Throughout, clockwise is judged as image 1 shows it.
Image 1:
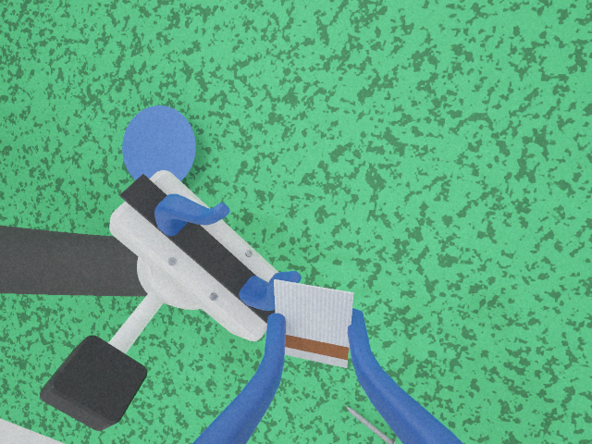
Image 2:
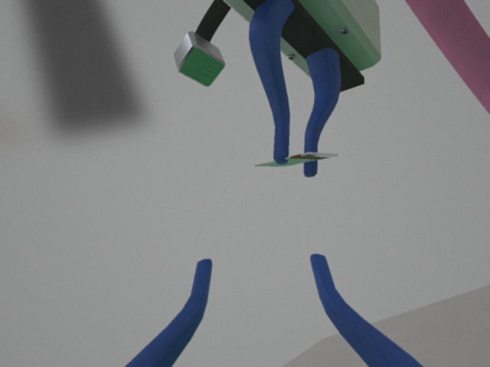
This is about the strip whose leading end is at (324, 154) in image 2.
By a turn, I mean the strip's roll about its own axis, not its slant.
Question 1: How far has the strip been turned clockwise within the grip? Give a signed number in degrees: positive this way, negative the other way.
15.3
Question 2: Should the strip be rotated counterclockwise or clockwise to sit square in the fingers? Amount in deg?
15.3° counterclockwise
